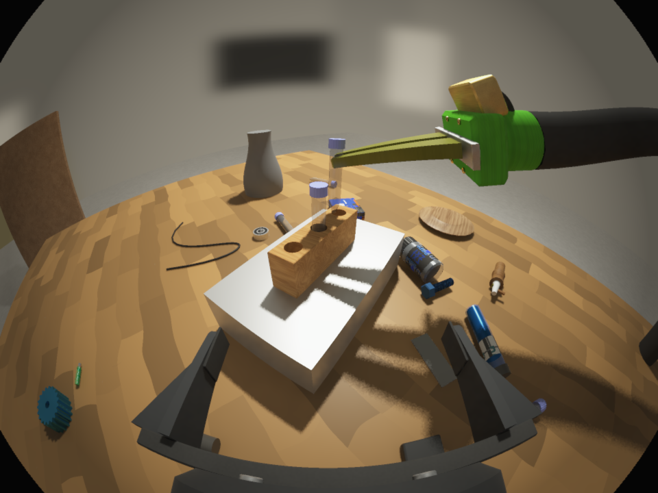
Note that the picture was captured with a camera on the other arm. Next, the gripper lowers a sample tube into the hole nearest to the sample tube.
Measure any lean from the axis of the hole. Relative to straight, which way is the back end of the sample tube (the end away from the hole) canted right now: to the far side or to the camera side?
Far side
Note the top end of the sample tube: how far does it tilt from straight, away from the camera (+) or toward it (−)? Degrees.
5.6°
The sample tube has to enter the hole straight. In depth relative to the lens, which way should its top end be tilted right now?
Toward the lens
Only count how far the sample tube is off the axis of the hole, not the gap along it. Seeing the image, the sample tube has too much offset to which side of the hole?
The left
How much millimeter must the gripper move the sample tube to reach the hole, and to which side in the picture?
5 mm to the right
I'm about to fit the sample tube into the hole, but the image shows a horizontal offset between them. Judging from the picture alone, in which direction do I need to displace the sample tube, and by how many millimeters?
Right, 5 mm.
